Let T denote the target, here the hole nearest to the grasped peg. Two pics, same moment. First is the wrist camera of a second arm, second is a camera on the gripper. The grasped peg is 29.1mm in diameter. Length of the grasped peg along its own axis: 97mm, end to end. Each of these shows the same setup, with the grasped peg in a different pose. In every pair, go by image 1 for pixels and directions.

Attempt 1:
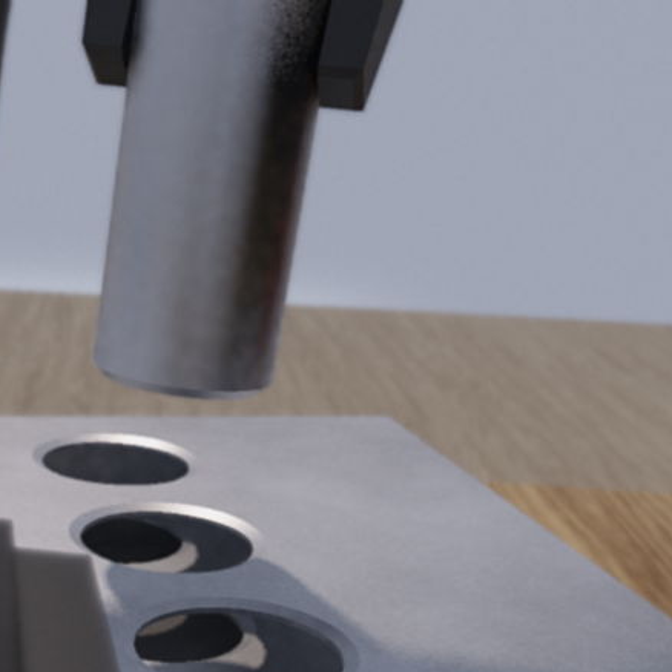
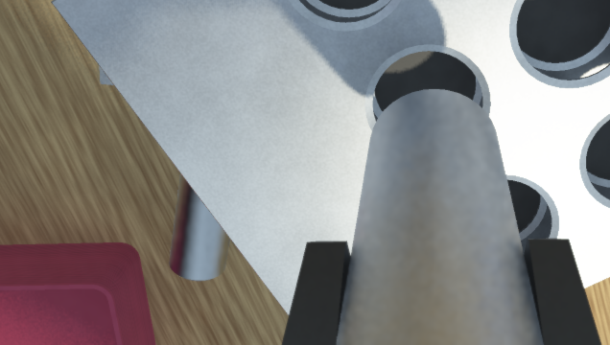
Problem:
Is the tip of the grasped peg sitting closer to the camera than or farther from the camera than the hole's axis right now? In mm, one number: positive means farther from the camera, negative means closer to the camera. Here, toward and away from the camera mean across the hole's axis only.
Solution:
0

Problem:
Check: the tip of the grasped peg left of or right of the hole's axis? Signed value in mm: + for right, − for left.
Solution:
0

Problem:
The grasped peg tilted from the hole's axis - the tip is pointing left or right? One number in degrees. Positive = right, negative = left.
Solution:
-3
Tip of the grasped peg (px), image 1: (180, 380)
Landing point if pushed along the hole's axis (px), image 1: (166, 535)
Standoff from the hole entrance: 27 mm

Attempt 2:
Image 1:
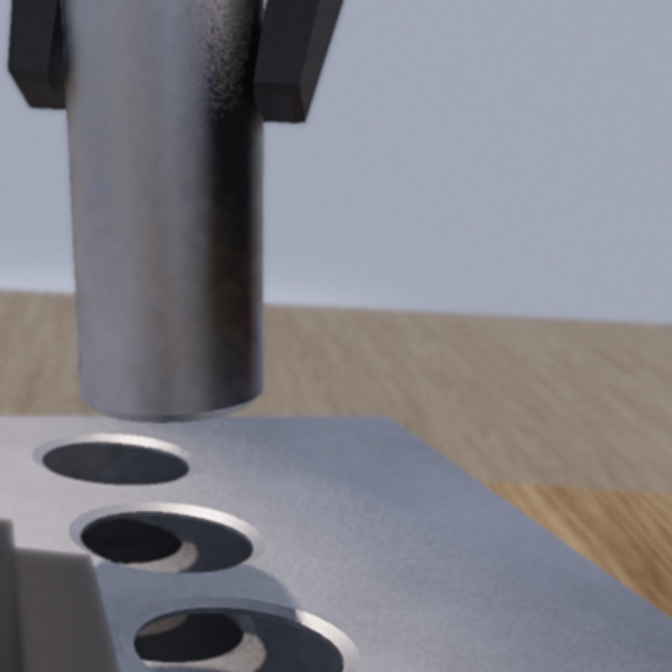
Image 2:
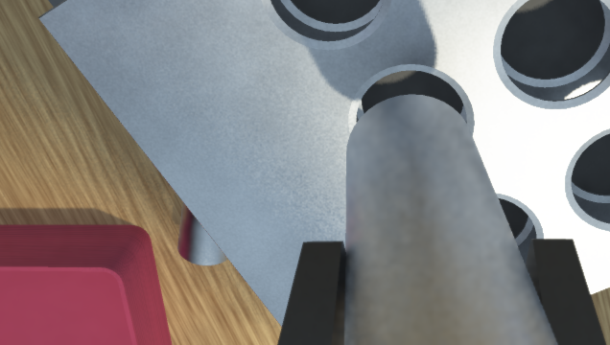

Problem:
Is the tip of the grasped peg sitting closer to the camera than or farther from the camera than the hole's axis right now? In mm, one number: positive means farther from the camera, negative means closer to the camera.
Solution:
-4

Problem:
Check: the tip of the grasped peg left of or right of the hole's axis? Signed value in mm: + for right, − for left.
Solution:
-1

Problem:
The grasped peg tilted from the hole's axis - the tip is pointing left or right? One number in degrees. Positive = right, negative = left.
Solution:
6
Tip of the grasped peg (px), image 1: (171, 401)
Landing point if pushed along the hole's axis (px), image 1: (159, 543)
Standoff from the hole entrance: 24 mm

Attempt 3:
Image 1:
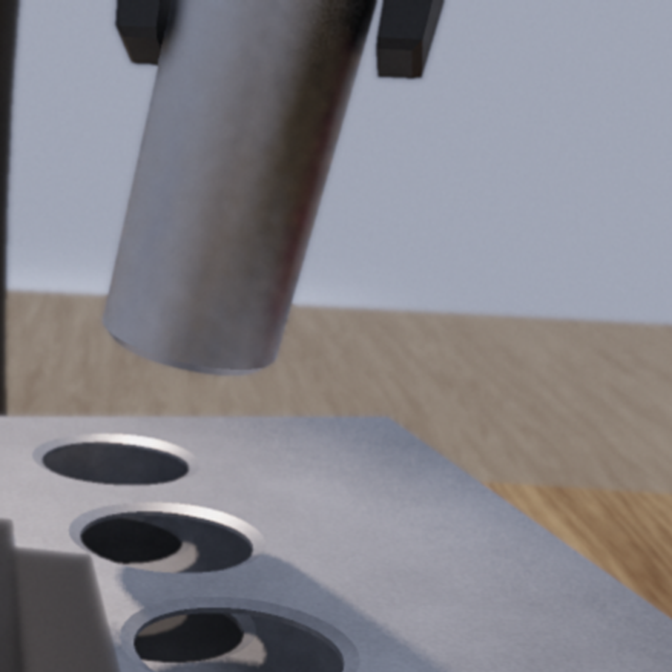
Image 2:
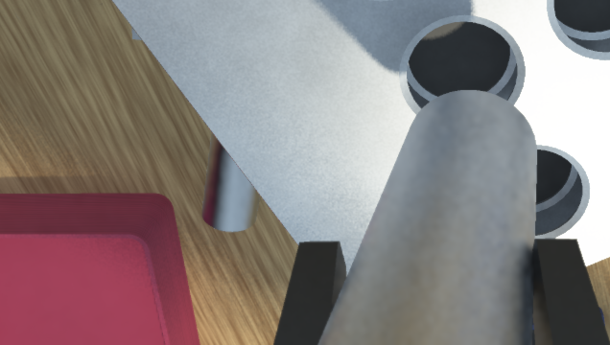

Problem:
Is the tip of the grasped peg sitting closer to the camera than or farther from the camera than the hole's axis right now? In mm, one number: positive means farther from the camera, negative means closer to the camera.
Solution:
5

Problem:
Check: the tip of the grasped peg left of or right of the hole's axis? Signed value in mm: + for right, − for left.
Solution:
1

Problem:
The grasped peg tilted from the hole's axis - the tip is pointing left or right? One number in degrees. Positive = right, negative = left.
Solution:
-9
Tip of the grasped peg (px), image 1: (186, 347)
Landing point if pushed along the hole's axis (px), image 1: (170, 526)
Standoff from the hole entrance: 31 mm

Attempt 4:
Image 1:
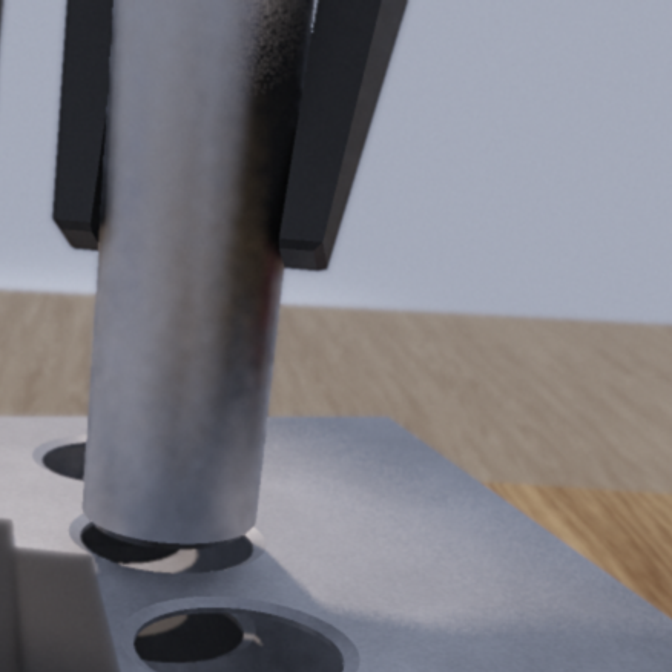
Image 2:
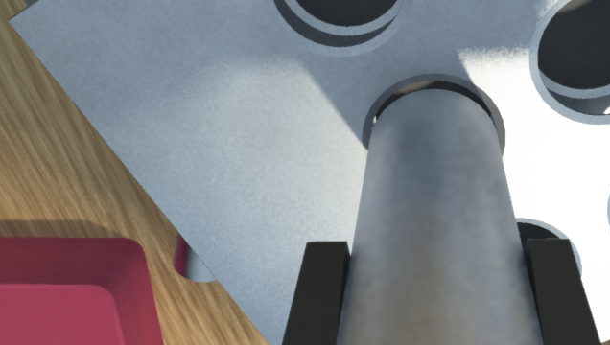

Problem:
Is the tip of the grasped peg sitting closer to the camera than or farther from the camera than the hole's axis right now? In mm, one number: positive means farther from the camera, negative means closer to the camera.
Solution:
0

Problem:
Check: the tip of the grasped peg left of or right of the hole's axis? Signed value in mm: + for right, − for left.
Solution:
0

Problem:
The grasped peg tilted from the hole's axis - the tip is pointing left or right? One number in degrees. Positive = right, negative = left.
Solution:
0
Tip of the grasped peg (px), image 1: (167, 521)
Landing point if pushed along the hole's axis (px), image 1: (166, 535)
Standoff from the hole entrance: 2 mm

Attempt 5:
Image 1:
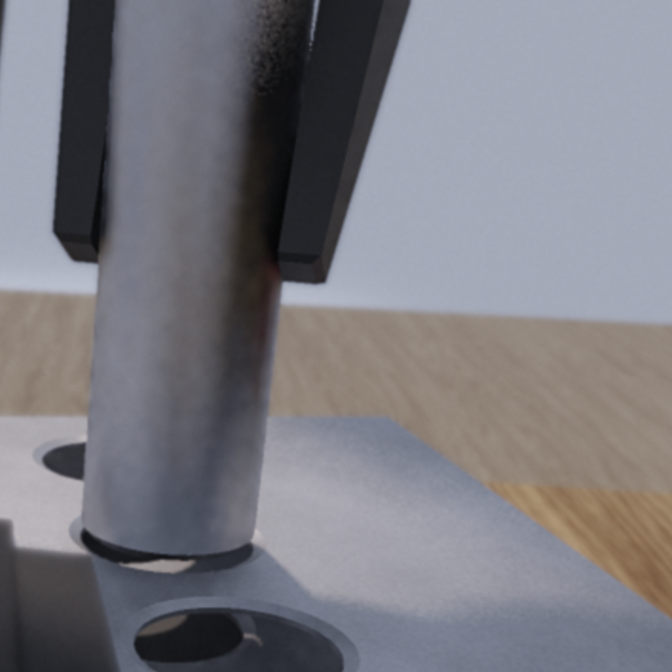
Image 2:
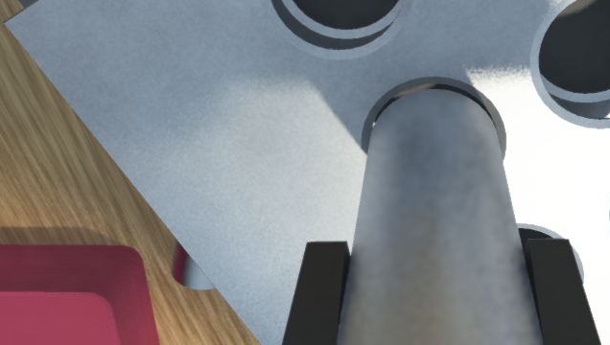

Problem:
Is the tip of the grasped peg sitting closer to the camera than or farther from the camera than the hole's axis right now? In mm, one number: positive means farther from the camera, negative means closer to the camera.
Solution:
0

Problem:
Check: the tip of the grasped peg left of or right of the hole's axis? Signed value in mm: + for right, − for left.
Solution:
0

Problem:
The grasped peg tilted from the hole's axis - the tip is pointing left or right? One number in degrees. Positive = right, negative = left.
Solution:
0
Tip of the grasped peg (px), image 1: (166, 533)
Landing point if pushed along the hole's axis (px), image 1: (166, 535)
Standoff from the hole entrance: 0 mm

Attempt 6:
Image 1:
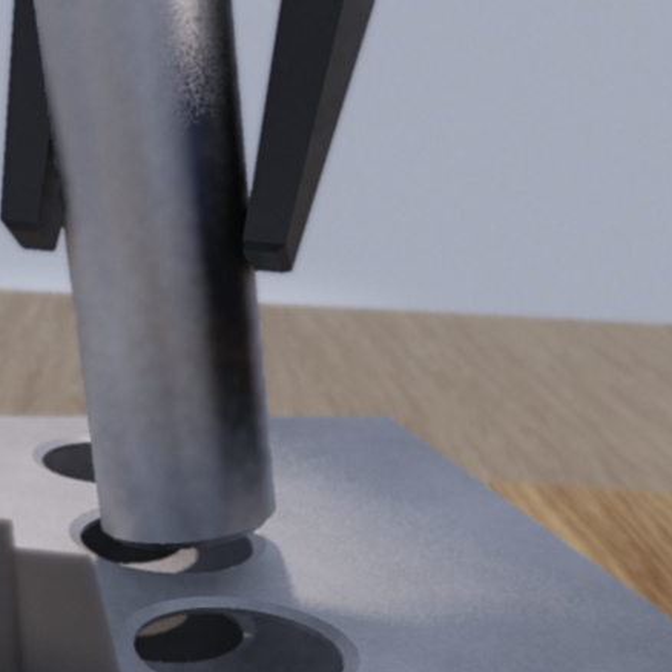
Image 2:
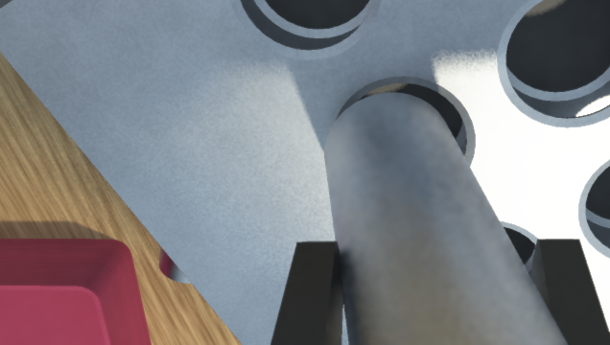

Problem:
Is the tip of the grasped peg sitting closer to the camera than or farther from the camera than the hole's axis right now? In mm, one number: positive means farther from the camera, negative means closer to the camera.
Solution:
-1

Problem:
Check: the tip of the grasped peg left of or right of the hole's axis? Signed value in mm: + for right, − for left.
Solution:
4

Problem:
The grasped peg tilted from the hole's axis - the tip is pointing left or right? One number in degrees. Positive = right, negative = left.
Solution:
11
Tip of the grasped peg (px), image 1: (188, 524)
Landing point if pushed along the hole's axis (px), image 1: (187, 538)
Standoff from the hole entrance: 3 mm
